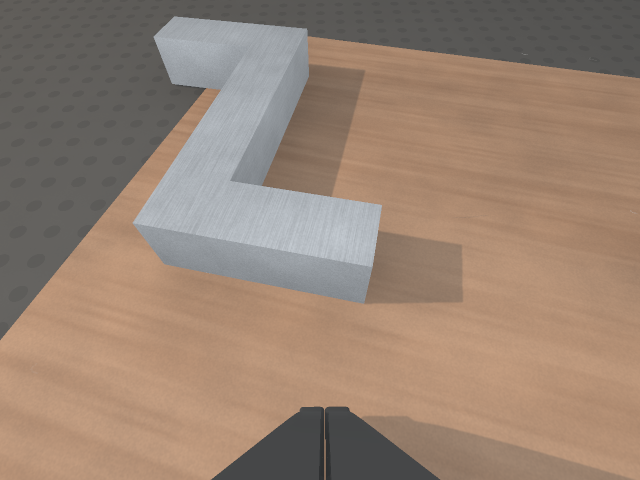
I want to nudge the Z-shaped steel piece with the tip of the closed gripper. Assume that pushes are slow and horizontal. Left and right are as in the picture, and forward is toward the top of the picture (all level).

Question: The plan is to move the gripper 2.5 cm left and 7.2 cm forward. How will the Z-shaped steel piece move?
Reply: It slides along with almost no turn.
